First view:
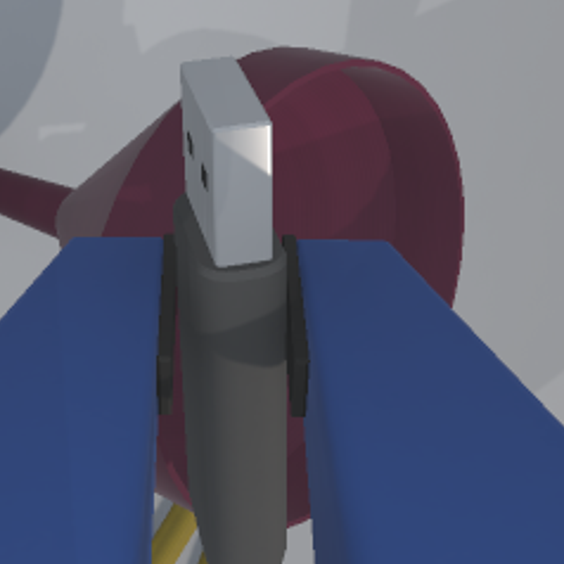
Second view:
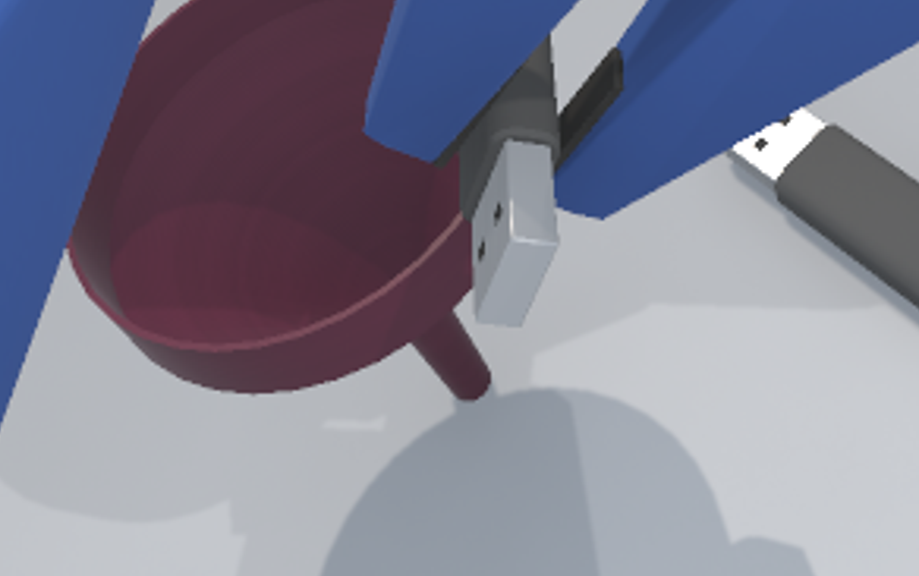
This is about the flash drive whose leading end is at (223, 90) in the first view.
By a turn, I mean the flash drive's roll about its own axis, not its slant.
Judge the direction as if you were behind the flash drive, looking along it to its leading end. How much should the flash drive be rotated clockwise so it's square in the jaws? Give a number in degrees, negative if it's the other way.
-12
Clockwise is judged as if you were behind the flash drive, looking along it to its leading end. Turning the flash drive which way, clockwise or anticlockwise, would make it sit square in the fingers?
Anticlockwise
